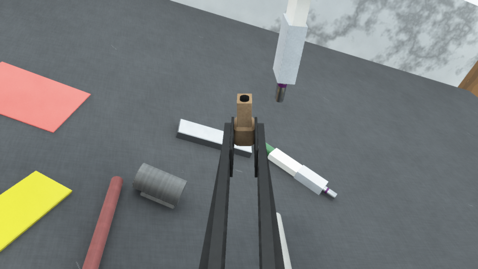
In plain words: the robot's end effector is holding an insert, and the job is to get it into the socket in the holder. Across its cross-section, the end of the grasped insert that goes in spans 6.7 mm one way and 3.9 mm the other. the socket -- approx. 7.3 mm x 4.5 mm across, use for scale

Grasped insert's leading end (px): [278, 99]
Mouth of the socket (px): [244, 98]
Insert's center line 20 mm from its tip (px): [286, 59]
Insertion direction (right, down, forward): [0.00, 0.84, 0.55]
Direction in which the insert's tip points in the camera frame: [-0.12, 0.82, 0.56]

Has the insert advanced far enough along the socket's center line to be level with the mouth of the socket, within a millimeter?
Yes
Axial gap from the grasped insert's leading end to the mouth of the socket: 0 mm
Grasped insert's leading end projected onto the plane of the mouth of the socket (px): [278, 99]
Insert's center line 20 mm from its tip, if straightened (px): [281, 59]
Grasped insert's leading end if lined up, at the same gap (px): [244, 97]

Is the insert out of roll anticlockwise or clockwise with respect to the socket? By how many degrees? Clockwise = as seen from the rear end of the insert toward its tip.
Unclear from this view: somewhere between 14° clockwise and 19° anticlockwise. A closer look or another angle would help.

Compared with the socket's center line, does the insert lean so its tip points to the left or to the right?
Left

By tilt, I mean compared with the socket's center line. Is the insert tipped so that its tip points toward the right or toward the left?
Its tip points toward the left.

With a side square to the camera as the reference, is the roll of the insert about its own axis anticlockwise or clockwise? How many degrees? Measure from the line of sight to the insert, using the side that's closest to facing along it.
Can't tell exactly from this view: probably between 1° anticlockwise and 34° anticlockwise. I'd look again from closer, or from another side.
